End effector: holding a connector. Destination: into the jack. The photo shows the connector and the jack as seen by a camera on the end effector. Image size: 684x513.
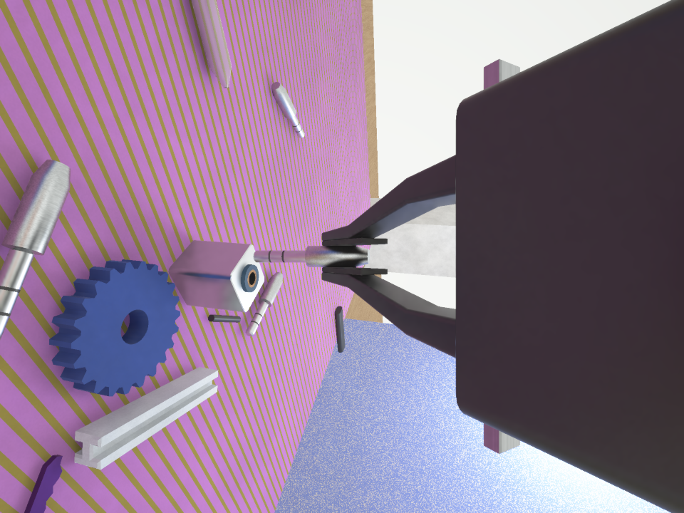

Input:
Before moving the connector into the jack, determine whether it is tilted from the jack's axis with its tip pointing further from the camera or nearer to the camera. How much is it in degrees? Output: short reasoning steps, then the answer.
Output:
If it were straight, the connector would be seen about 62° from end-on
It's seen about 63° from end-on
Its rear end leans 63 - 62 = 1° further from the camera, so its tip points nearer to the camera
Final answer: Nearer, 1°

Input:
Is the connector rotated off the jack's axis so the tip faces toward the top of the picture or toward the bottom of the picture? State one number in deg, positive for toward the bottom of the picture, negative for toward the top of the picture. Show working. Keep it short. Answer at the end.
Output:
Tip at [255, 256]
50 mm back along its center line: [346, 256]
If it were straight, that would be at [346, 263]
The difference has a component of 7.4 px toward the top of the picture
At about 2.01 px/mm, that's 7.4 / 2.01 = 3.7 mm
Its rear end leans asin(3.7 / 50) = 4° that way, so its tip points toward the bottom of the picture
Final answer: +4

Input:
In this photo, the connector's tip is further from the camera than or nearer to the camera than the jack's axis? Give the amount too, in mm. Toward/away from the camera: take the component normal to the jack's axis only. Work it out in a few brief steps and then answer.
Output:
Tip at [255, 256], jack at [252, 278]
Gap along the axis ≈ 1.5 mm
Pushed straight in, it lands at [252, 256]
Its miss has a component of 1.9 px nearer to the camera
Scale that way ≈ 0.92 px/mm
Offset = 1.9 / 0.92 = 2.1 mm
Final answer: Nearer, 2.1 mm
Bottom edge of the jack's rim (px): [251, 285]
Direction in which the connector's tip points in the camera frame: [-0.97, 0.00, 0.24]
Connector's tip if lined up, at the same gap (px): [254, 278]
